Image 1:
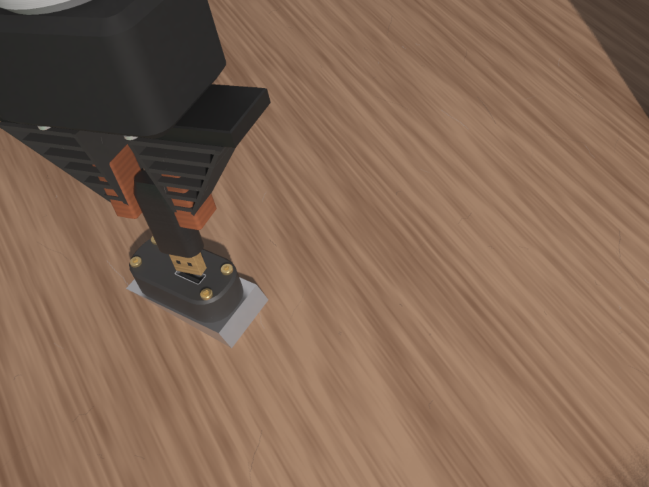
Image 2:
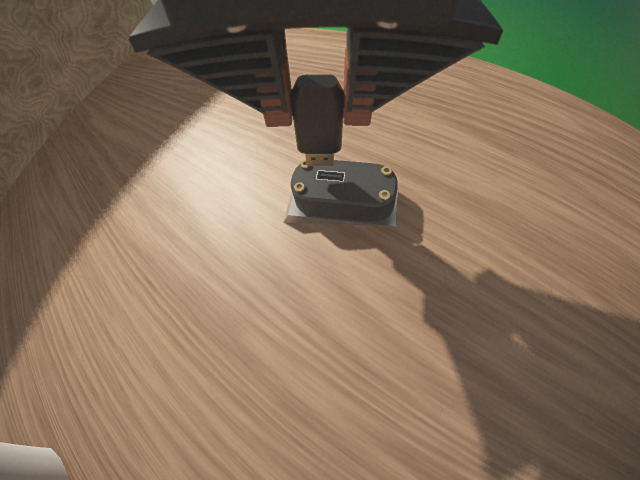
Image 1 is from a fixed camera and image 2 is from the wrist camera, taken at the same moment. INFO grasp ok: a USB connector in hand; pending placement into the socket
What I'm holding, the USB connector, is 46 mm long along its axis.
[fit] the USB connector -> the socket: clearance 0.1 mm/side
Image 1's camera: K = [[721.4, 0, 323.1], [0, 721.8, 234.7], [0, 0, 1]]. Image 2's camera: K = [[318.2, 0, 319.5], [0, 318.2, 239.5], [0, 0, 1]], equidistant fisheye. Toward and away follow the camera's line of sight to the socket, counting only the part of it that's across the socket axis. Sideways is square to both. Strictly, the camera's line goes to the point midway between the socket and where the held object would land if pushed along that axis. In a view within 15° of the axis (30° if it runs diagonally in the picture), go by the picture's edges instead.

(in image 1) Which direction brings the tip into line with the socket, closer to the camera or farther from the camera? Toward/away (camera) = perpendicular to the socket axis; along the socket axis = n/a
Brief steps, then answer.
Image 1: tip at [191, 269], socket at [190, 274]
Image 2: tip at [320, 162], socket at [330, 175]
Let g be the gap along the axis, d the offset away from image 1's camera, and s the offset to the right in image 1
s ≈ 1.2 mm
In image 1 it looks 1.6 mm out along the axis: 0.67 g + 0.74 d = 1.6
In image 2 it looks 6.5 mm out along the axis: 0.63 g - 0.58 d - 0.52 s = 6.5
Solving: g = 7.3 mm, d = -4.4 mm
Final answer: farther
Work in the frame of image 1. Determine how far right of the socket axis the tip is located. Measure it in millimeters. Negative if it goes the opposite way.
1.2
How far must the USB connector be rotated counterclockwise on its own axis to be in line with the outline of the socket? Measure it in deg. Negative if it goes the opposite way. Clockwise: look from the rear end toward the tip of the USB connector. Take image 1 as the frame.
-9
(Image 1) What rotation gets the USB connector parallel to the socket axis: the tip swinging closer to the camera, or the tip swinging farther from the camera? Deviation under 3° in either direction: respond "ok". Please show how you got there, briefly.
If it were straight, the USB connector would be seen about 42° from end-on
It's seen about 49° from end-on
Its rear end leans 49 - 42 = 7° farther from the camera, so its tip points closer to the camera
Final answer: farther
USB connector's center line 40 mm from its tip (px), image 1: [157, 191]
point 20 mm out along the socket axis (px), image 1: [175, 242]
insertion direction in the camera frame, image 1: [0.14, 0.65, 0.75]
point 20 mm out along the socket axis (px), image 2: [326, 145]
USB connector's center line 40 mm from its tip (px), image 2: [317, 94]
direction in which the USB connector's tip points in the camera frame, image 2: [0.02, 0.38, 0.93]
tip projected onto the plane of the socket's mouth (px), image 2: [321, 172]
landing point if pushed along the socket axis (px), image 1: [196, 280]
